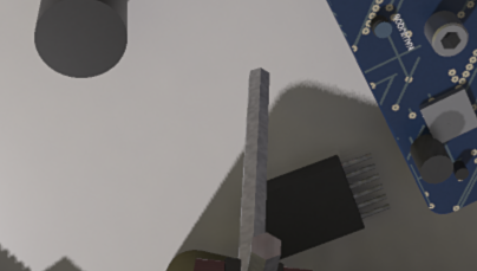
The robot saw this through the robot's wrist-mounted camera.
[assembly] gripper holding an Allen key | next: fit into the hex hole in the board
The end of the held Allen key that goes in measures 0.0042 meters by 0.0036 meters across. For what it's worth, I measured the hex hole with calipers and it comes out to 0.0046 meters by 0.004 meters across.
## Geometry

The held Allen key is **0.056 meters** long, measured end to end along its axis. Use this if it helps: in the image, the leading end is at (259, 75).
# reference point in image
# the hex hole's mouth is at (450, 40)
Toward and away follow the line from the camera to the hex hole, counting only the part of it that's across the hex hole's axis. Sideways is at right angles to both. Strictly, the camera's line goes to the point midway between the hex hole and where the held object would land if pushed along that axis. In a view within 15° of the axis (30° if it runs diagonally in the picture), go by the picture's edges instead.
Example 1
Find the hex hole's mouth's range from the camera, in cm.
19.0 cm

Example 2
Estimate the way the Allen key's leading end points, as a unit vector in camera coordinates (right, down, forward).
[0.00, -0.60, 0.80]

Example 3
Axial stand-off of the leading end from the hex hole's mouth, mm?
14.6 mm

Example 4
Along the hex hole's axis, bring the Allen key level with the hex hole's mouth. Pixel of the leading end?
(249, 37)

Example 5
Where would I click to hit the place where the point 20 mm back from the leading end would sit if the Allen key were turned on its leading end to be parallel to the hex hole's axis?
(274, 136)

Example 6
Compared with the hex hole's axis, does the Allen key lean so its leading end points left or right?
Right

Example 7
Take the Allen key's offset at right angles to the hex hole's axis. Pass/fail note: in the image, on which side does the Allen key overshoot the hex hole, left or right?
Left

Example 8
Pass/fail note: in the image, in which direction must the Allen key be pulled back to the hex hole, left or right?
Right

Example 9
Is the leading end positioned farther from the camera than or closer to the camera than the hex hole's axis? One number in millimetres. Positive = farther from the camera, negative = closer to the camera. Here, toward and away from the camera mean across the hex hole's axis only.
-20.7

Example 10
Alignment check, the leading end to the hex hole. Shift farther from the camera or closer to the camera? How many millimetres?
20.7 mm farther

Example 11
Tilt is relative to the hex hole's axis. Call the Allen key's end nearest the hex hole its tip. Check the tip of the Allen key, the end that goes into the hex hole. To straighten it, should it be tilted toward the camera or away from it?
Away from it
